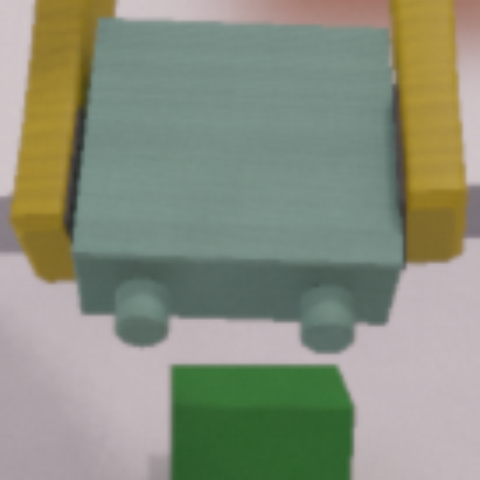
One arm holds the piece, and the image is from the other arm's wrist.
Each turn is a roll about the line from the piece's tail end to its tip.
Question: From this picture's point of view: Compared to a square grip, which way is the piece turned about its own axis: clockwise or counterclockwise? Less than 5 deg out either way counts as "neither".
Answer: clockwise
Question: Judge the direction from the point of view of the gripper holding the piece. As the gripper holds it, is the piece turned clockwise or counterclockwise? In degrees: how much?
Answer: 9 deg counterclockwise
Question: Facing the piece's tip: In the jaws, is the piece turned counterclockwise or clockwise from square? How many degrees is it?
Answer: 9 deg clockwise
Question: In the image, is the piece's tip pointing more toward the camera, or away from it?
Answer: toward
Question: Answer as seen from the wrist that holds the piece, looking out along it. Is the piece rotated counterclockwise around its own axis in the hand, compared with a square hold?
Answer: yes
